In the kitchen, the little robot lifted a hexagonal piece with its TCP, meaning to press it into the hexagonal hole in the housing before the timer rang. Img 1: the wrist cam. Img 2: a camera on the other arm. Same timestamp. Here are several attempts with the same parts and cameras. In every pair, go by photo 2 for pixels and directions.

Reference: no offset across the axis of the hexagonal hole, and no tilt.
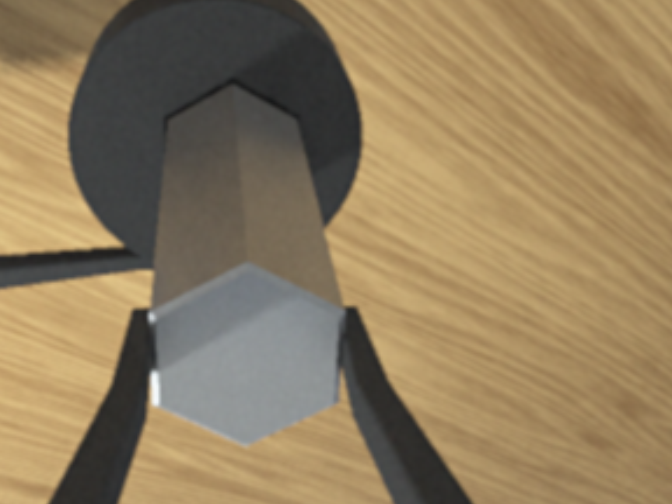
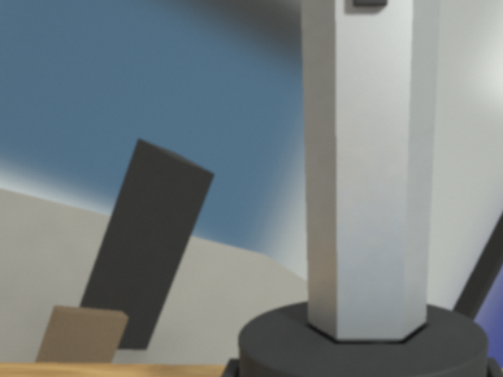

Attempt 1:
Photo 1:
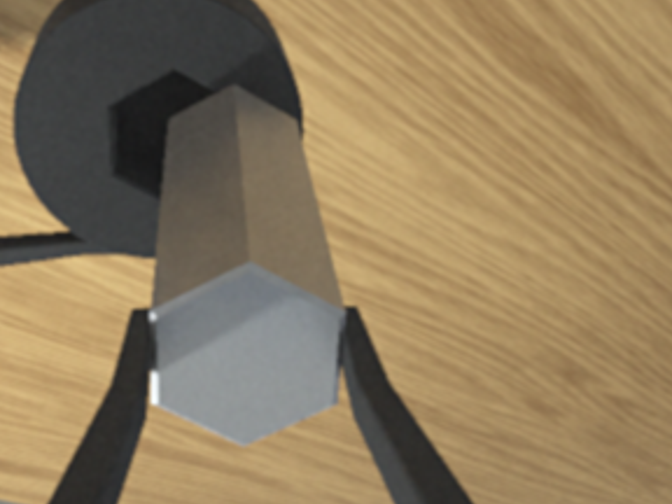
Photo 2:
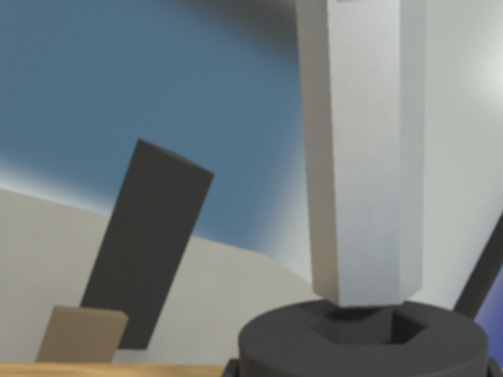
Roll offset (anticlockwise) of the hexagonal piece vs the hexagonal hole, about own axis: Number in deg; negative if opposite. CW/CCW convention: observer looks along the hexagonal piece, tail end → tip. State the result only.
0

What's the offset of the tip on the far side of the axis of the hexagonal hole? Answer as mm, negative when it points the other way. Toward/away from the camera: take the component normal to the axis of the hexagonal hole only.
16.0

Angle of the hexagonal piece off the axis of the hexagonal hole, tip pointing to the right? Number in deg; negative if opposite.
2

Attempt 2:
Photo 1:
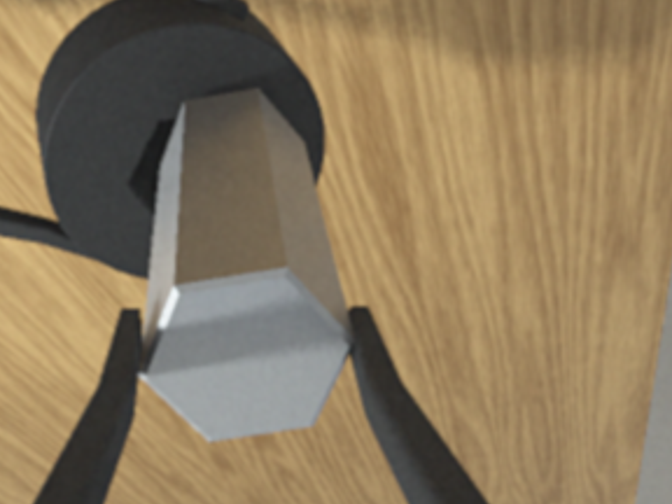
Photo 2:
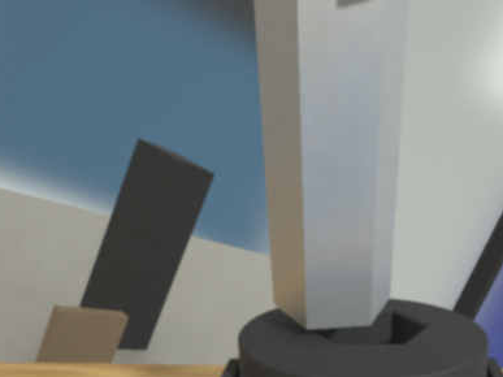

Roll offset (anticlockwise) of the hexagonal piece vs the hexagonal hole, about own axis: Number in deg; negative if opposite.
7

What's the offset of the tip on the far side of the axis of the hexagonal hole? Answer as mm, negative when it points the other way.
2.2

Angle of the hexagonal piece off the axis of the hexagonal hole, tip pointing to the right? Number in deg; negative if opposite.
-1
